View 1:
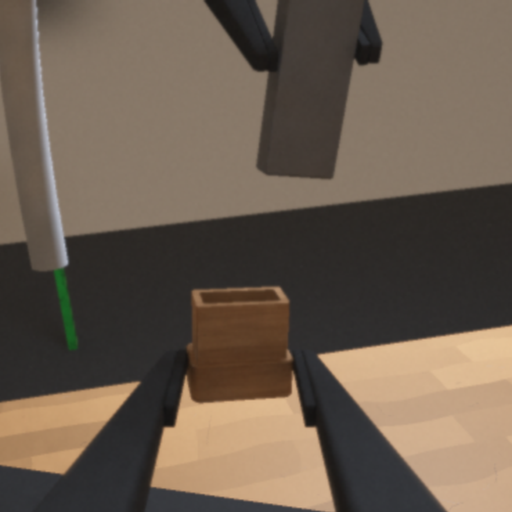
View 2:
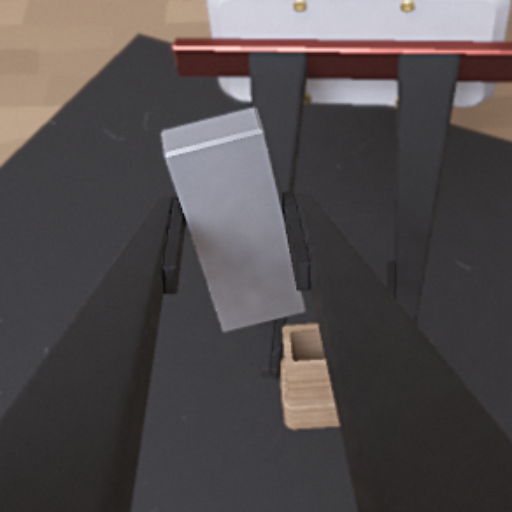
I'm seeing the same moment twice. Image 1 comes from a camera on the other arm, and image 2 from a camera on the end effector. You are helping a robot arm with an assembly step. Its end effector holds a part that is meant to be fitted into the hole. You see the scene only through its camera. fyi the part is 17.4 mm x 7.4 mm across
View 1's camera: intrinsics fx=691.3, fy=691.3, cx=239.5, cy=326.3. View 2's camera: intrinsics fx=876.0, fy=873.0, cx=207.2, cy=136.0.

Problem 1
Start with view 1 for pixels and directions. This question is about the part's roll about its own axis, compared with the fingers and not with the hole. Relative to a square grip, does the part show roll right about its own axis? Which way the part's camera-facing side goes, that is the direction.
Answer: yes
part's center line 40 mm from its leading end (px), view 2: (221, 166)
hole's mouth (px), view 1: (239, 296)
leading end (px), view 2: (261, 309)
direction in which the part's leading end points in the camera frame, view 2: [0.22, 0.76, 0.61]
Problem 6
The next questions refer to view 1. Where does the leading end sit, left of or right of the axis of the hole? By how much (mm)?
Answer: right, 12.1 mm
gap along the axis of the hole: 26.7 mm
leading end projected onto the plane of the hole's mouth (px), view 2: (271, 383)
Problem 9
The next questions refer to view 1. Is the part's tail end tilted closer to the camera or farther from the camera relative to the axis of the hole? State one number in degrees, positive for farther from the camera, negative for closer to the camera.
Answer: -1
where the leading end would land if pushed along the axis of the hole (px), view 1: (289, 281)
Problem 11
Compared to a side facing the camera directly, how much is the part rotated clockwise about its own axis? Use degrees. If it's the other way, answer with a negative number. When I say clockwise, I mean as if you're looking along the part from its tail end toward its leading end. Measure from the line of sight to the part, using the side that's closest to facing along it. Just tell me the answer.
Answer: -23
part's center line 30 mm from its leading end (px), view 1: (314, 39)
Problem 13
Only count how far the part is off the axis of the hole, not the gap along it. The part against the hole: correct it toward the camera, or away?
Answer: toward the camera
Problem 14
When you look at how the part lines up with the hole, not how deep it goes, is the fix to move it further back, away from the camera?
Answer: No
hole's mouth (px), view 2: (330, 343)
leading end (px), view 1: (294, 174)
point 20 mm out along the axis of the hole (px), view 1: (241, 212)
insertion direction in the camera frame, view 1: [-0.01, 0.93, 0.37]
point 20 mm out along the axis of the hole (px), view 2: (328, 289)
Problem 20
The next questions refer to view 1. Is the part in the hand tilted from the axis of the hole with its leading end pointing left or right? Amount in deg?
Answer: left, 6°
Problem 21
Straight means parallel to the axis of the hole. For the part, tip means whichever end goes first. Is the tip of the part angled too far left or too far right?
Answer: Too far left
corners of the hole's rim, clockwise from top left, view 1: (199, 292), (274, 289), (281, 300), (203, 304)
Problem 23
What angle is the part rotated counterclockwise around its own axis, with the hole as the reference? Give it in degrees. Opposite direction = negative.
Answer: 8
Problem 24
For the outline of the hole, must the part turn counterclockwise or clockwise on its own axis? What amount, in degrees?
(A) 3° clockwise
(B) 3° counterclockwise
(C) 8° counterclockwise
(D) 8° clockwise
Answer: D
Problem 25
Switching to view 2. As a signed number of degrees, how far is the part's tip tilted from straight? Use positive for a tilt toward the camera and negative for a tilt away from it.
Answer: +2°
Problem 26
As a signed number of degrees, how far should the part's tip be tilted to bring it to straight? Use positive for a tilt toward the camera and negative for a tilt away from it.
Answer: -2°
